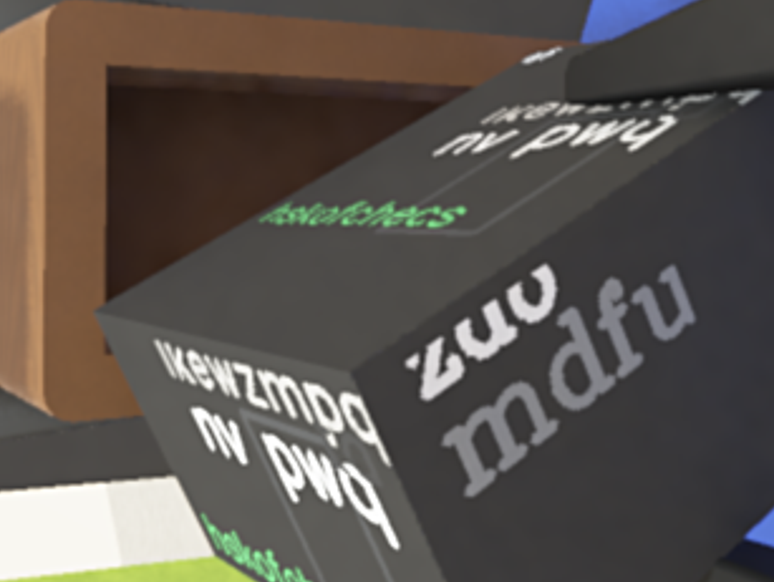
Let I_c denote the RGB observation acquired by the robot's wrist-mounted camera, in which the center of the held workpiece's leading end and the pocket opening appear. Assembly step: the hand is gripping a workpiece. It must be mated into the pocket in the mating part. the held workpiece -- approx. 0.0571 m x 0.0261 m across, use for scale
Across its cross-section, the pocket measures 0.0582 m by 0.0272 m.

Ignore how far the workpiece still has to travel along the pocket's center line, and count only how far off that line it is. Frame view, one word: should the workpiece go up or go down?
up

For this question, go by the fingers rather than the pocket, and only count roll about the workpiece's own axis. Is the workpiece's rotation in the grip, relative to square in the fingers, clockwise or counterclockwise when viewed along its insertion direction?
Counterclockwise

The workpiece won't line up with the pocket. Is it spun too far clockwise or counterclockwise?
It's spun 27.3° too far counterclockwise.

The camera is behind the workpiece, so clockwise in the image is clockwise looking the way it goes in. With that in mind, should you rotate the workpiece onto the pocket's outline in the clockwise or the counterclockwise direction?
Rotate it in the clockwise direction.
